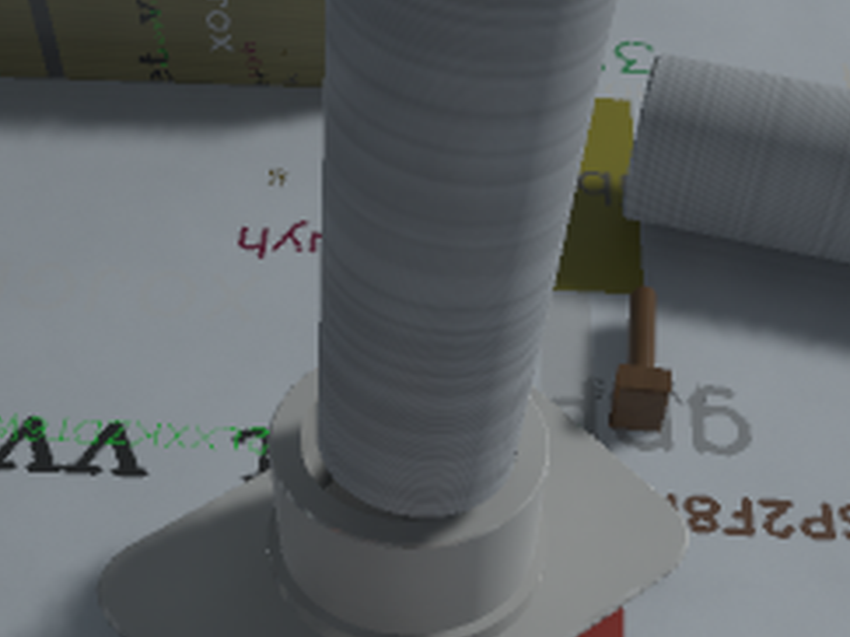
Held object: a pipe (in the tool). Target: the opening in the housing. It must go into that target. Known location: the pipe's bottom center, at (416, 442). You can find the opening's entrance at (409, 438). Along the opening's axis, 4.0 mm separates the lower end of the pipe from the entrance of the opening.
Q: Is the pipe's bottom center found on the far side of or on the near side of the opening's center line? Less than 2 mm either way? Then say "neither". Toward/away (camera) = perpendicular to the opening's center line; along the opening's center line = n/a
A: Near side
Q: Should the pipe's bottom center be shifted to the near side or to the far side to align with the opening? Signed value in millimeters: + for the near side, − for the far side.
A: -4.9
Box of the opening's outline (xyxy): [300, 363, 517, 520]
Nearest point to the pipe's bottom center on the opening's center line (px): (409, 416)
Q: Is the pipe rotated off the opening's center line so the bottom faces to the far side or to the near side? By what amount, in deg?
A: Near side, 1°
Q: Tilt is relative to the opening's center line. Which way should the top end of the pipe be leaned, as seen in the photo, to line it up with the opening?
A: Left
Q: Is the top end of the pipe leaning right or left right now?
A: Right
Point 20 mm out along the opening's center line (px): (410, 321)
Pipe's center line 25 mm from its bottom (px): (436, 284)
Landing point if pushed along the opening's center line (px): (416, 463)
